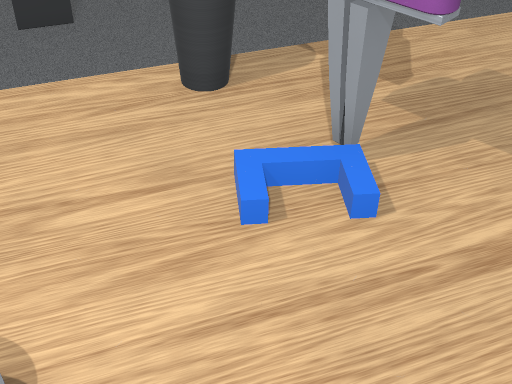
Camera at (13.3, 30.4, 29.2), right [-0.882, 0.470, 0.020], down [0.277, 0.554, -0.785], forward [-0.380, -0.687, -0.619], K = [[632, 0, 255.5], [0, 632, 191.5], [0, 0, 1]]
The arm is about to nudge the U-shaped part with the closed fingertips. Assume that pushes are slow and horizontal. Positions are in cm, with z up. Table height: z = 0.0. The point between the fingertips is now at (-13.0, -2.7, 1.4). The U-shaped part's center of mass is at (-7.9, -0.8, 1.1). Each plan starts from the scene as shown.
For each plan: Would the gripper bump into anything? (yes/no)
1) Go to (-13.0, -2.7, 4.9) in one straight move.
no
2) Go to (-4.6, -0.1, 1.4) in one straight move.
yes
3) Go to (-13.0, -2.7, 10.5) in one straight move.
no
